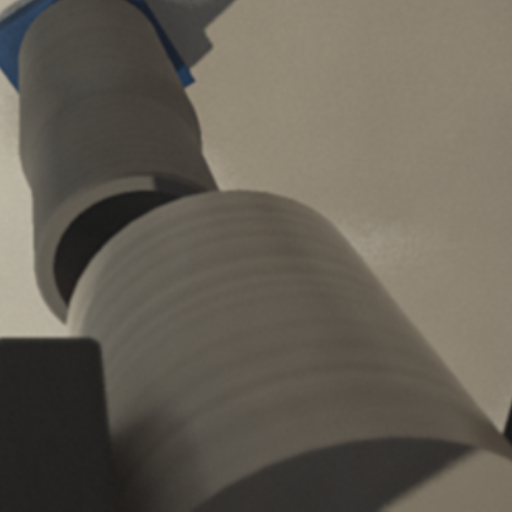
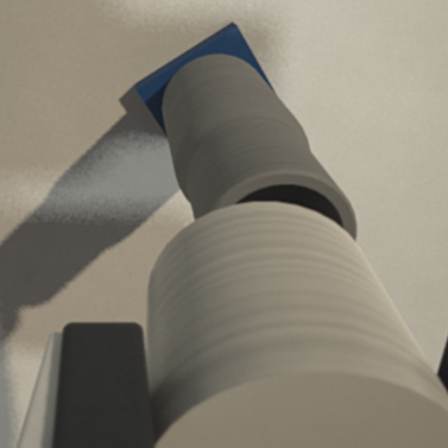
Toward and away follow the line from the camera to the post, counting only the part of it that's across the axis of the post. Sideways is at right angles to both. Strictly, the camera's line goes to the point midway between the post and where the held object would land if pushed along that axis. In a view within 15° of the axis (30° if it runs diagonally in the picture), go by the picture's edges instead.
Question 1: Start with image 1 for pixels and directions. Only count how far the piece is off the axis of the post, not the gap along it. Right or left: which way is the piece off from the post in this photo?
It's off to the right.

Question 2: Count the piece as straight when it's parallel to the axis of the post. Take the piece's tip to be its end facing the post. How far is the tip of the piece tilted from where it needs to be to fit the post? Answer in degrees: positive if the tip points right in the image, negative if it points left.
-3.1°

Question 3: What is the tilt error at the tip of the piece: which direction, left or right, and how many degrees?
Left, 3.1°

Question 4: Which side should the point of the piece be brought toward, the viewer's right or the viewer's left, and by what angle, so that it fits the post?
The viewer's right, 3.1°
